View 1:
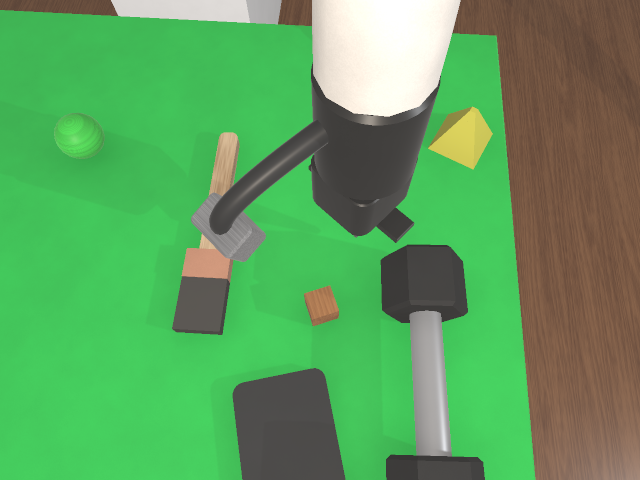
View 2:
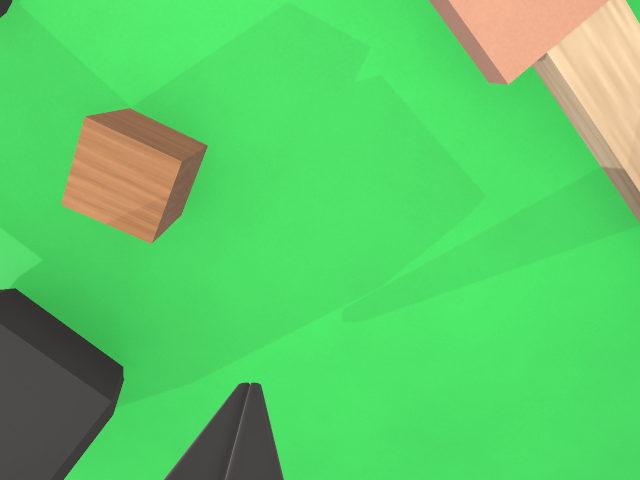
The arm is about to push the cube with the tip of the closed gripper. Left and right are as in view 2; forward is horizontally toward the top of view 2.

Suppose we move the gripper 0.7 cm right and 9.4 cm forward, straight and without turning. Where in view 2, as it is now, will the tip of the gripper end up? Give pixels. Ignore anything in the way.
(255, 45)

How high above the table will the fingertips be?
1.6 cm

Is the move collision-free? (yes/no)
yes
